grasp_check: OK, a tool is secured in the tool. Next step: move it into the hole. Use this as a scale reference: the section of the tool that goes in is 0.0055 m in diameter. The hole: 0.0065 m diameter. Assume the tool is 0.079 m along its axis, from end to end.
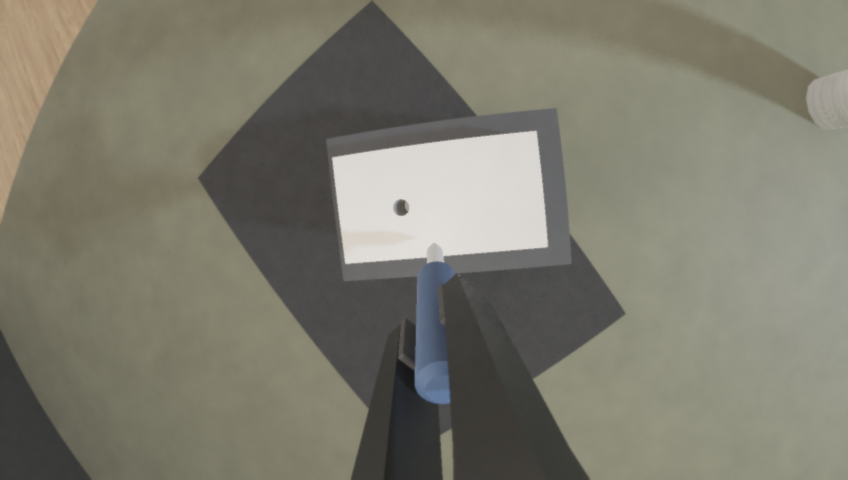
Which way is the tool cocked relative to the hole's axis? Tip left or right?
Left
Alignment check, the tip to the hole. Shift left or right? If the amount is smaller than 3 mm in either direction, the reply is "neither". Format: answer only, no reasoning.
Left
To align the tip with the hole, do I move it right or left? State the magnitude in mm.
13.9 mm left
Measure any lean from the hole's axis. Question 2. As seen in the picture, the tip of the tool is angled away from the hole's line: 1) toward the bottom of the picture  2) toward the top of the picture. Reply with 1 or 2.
2
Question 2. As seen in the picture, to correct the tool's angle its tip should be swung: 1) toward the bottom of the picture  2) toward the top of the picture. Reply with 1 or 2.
1
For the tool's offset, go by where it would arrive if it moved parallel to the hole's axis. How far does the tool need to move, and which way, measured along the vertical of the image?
12.3 mm toward the top
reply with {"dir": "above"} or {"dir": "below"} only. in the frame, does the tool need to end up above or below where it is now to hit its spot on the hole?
{"dir": "above"}
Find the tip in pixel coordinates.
(434, 243)
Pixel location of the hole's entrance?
(401, 207)
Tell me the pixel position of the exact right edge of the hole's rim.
(409, 207)
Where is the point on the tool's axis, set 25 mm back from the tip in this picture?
(436, 272)
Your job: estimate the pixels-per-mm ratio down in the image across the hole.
2.6
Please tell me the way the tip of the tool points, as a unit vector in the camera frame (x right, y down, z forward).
[0.00, -0.36, 0.93]
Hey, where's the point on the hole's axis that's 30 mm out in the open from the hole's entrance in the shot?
(377, 213)
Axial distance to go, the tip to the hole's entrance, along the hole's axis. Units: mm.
Unclear when looking along the axis: probably 3 to 20 mm. A look from the side would settle it.
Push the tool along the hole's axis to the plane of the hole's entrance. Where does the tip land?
(437, 240)
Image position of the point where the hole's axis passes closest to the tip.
(396, 208)
